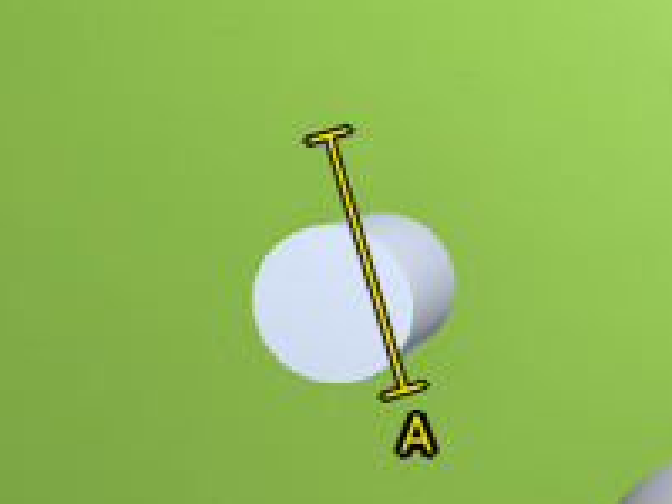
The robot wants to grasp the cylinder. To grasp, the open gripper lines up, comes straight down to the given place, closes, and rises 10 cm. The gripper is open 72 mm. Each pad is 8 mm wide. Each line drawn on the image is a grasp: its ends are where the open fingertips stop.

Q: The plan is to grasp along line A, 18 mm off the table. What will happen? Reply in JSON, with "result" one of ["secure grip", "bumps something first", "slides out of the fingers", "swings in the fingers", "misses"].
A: {"result": "secure grip"}
